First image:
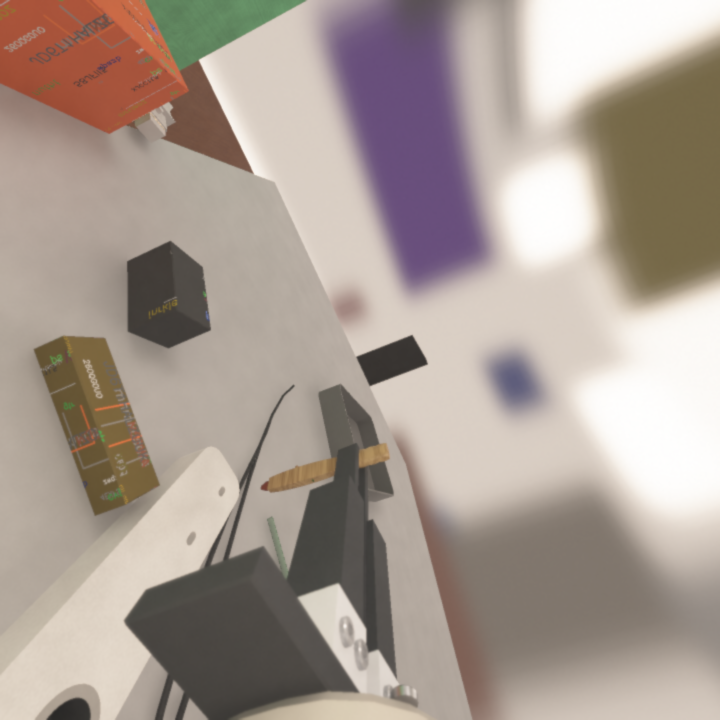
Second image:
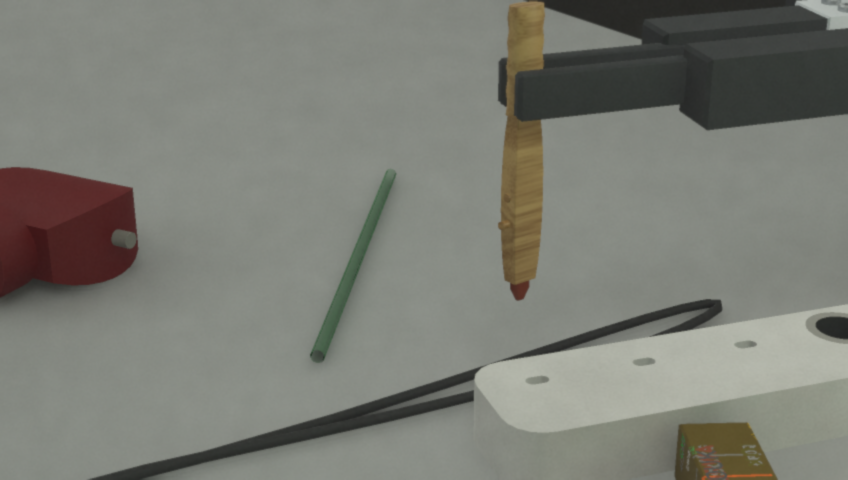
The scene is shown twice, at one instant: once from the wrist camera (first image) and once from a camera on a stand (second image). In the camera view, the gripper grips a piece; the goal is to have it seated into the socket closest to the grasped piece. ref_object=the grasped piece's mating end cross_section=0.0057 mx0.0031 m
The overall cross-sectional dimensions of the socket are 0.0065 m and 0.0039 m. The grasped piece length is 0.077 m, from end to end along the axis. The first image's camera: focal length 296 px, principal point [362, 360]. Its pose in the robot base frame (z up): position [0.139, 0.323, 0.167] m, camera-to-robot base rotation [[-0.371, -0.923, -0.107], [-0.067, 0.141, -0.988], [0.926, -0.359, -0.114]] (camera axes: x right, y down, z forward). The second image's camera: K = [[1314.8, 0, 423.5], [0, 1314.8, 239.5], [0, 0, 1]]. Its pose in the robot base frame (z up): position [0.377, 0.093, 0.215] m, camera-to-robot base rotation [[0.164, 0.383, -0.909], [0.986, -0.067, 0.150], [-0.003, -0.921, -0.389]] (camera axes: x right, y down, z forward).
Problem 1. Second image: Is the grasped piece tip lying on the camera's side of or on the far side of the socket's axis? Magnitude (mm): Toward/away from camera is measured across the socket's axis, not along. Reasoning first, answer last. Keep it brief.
The second image: leading end at [519, 299], socket at [537, 380]
The first image: leading end at [261, 487], socket at [221, 491]
Let g be the gap along the axis, d the offset away from the second image's camera, and s the offset to the right in the second image
s ≈ -5.3 mm
In the second image it looks 20.8 mm out along the axis: 0.88 g + 0.48 d = 20.8
In the first image it looks 5.4 mm across the axis (down is positive): 0.99 d + 0.11 s = 5.4
Solving: g = 20.3 mm, d = 6.0 mm
So: 6.0 mm to the far side
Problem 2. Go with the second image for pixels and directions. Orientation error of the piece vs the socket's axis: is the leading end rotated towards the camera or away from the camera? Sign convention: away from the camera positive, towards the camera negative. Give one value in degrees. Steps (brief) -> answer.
If it were straight, the piece would be seen about 65° from end-on
It's seen about 67° from end-on
Its back end leans 67 - 65 = 2° away from the camera, so its leading end points towards the camera
So: -2
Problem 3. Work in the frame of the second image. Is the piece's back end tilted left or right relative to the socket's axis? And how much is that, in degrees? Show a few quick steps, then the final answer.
Leading end at [519, 299]
50 mm back along its center line: [523, 112]
If it were straight, that would be at [524, 115]
The difference has a component of 0.8 px left
At about 4.06 px/mm, that's 0.8 / 4.06 = 0.2 mm
Its back end leans asin(0.2 / 50) = 0° that way
So: 0°
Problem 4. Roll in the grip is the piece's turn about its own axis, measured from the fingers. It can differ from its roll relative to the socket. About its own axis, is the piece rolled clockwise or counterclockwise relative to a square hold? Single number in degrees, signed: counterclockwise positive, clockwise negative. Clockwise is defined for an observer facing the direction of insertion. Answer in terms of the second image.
22
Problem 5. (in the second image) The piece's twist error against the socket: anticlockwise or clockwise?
The twist error is anticlockwise.
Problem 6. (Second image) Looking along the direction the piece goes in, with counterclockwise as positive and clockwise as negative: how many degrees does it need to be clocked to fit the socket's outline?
-20°
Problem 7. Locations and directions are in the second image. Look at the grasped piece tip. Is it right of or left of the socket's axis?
Left
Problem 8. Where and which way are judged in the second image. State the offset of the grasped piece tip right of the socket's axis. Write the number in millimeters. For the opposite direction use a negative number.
-5.3
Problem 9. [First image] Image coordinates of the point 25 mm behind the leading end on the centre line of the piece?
[301, 476]
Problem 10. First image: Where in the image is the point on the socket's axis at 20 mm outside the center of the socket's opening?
[252, 480]
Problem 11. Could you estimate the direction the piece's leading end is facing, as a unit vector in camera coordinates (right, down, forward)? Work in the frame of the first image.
[-0.94, 0.31, 0.12]
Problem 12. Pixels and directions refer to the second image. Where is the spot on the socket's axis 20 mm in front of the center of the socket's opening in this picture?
[539, 311]
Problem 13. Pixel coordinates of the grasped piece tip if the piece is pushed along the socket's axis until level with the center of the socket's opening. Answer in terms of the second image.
[517, 368]
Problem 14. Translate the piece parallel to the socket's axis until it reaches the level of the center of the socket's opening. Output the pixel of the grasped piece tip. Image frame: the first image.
[230, 498]
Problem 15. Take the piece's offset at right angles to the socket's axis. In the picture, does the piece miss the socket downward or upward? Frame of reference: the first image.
It misses downward in the picture.
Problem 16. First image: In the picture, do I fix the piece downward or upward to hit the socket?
Fix it upward in the picture.
